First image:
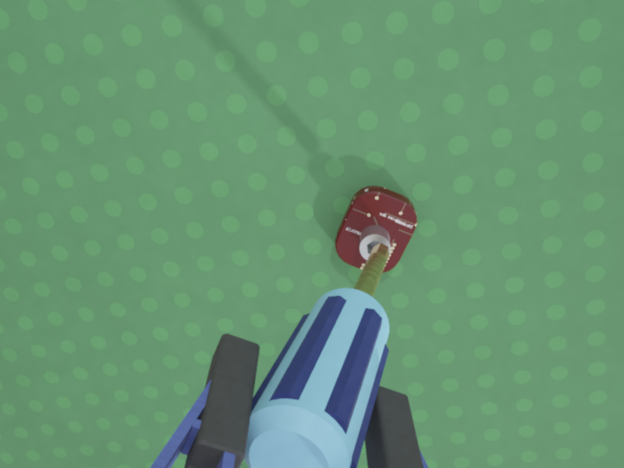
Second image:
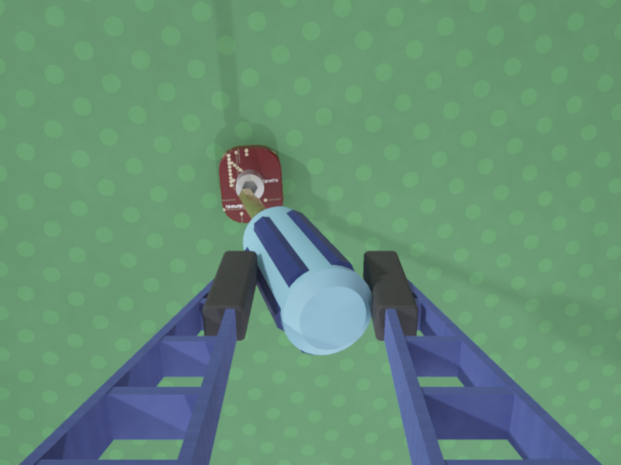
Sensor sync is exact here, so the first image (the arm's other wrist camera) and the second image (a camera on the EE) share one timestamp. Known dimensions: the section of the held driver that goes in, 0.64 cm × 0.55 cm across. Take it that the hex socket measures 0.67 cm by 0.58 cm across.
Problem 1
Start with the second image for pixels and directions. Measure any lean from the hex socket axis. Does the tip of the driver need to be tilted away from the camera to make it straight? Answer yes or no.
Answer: no

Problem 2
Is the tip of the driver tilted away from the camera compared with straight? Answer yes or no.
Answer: yes

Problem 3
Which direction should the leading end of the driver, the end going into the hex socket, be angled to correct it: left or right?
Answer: right

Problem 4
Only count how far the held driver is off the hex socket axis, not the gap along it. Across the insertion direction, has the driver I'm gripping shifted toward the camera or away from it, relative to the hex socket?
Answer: It has shifted away from the camera.

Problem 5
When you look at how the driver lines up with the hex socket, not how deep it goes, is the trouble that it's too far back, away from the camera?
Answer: Yes

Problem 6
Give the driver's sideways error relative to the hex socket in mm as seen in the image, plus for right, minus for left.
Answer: -1 mm

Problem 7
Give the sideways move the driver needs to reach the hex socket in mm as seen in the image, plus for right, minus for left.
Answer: +1 mm
